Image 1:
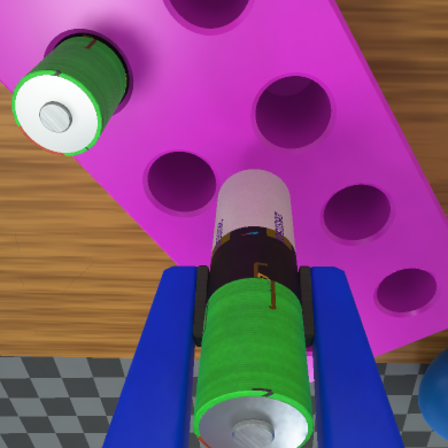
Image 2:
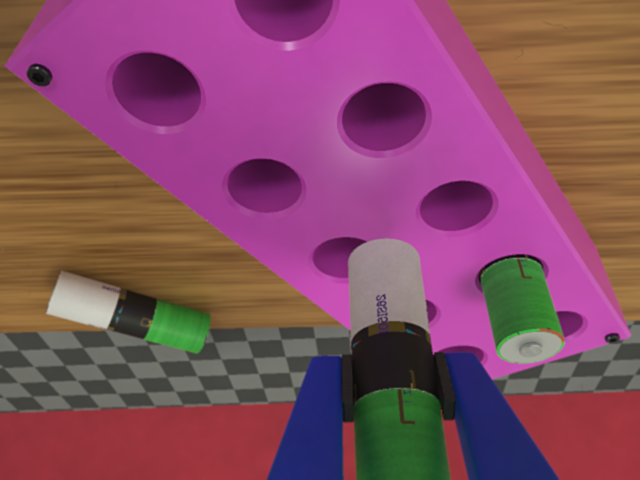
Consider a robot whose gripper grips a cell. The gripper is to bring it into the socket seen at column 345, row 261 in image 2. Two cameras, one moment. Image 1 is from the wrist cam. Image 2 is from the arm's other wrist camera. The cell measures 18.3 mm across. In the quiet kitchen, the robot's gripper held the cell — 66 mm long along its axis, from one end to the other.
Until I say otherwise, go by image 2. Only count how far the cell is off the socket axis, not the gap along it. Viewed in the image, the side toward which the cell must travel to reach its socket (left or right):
Left

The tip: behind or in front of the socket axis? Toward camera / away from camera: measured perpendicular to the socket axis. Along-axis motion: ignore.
In front

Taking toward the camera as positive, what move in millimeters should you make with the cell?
-16.3 mm

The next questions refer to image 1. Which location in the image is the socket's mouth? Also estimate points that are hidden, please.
(293, 115)

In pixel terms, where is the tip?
(254, 200)

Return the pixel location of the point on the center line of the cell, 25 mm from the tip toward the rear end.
(253, 262)

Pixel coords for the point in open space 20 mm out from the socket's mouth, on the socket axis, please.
(298, 151)

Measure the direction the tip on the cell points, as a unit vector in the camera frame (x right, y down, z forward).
[0.02, -0.62, 0.79]

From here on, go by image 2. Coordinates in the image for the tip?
(383, 261)

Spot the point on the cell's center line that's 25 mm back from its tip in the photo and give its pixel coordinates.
(391, 345)

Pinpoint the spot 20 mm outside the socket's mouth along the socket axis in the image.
(347, 318)

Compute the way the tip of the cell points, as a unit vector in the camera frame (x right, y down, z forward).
[0.00, -0.75, 0.66]

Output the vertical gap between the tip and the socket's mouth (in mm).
13.8

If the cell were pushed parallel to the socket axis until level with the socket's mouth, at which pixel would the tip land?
(380, 221)

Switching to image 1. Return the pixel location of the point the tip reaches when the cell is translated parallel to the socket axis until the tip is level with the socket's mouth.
(254, 174)
